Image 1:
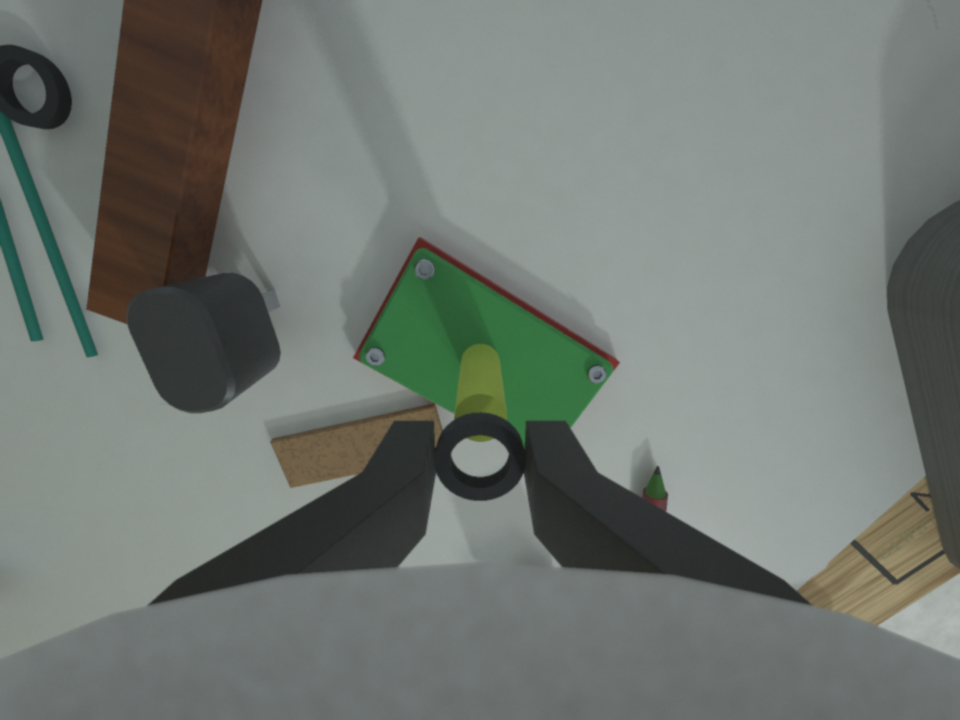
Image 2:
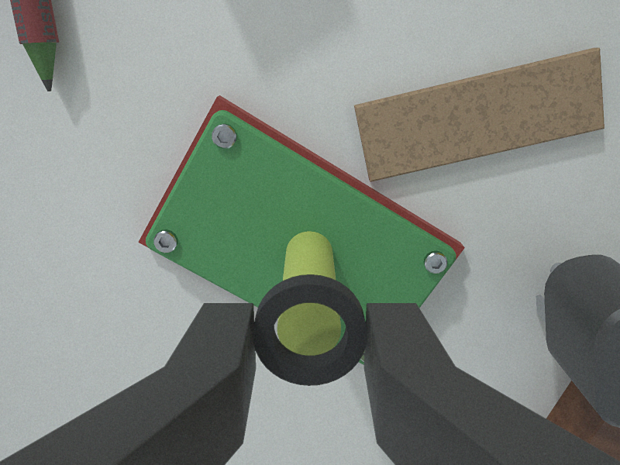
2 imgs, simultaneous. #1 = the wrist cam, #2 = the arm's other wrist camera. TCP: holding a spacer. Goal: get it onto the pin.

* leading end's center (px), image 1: (479, 451)
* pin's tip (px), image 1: (480, 418)
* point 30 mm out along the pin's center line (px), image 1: (480, 488)
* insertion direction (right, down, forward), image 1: [0.00, -0.32, 0.95]
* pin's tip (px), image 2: (309, 329)
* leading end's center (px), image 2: (309, 324)
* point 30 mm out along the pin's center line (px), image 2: (308, 423)
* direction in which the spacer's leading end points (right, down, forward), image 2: [0.00, -0.32, 0.95]
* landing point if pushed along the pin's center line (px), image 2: (309, 307)
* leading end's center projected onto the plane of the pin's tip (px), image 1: (479, 437)
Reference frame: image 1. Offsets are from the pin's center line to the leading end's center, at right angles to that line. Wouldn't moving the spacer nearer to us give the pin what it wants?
Yes
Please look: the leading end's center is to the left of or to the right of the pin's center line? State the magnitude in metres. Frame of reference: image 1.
0.0002 m left
